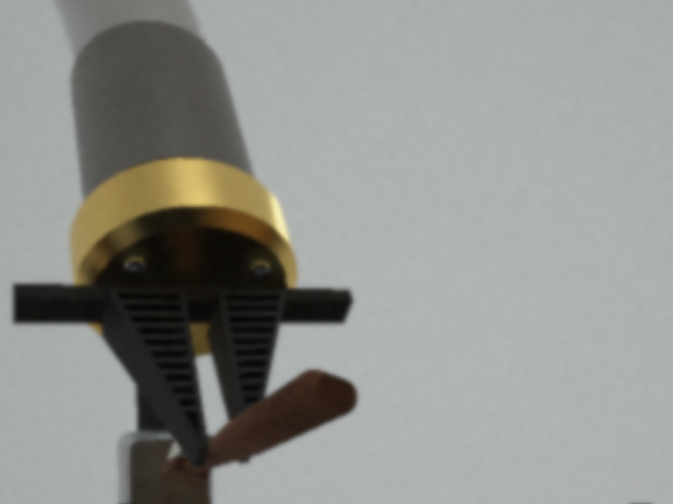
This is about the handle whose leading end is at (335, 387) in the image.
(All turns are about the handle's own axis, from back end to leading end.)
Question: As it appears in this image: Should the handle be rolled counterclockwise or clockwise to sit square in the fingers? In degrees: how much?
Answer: Counterclockwise, 21°
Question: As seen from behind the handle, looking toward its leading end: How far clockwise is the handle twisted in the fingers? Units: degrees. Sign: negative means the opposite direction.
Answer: -21
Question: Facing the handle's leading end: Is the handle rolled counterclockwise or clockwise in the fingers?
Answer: Clockwise
